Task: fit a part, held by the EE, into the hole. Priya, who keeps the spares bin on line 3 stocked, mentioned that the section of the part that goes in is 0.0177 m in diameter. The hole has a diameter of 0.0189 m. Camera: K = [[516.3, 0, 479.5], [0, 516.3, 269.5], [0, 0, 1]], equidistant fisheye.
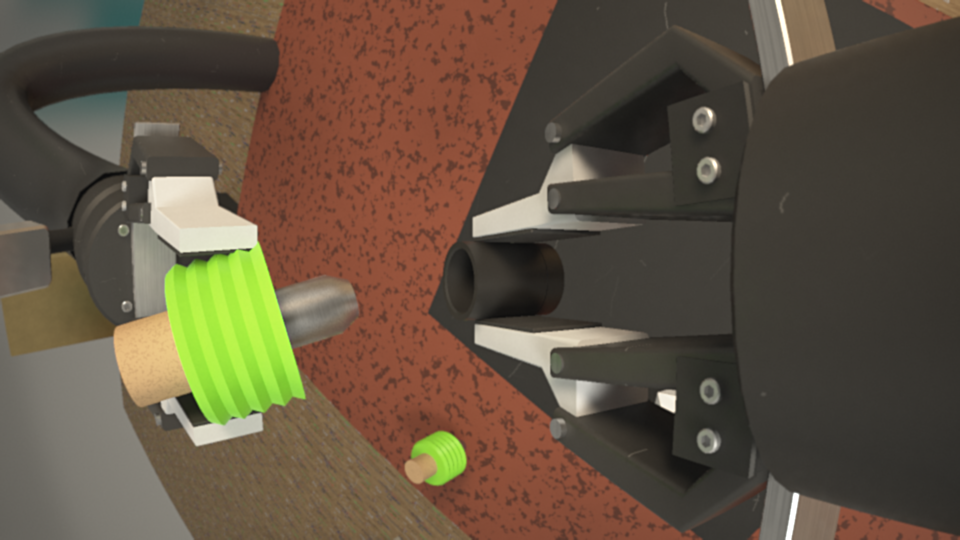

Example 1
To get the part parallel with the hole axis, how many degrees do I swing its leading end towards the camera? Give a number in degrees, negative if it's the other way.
-3
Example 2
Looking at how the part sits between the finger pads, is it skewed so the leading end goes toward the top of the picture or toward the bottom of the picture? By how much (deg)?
Up, 15°
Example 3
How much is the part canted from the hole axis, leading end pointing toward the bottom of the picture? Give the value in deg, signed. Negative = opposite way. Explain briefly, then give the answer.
Leading end at (352, 298)
50 mm back along its center line: (190, 348)
If it were straight, that would be at (181, 302)
The difference has a component of 46.3 px toward the bottom of the picture
At about 3.62 px/mm, that's 46.3 / 3.62 = 12.8 mm
Its tail end leans asin(12.8 / 50) = 15° that way, so its leading end points toward the top of the picture
So: -15
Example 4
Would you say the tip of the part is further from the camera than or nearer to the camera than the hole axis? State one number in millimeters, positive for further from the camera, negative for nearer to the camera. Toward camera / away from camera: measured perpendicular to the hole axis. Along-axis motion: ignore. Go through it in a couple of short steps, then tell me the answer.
Leading end at (352, 298), hole at (458, 281)
Gap along the axis ≈ 29.4 mm
Pushed straight in, it lands at (442, 295)
Its miss has a component of 16.5 px further from the camera
Scale that way ≈ 1.4 px/mm
Offset = 16.5 / 1.4 = 11.8 mm
So: 11.8
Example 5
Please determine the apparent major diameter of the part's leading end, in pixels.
39 px
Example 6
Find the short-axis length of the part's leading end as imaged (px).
7 px
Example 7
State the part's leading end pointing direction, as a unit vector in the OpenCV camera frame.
[0.86, -0.27, 0.43]
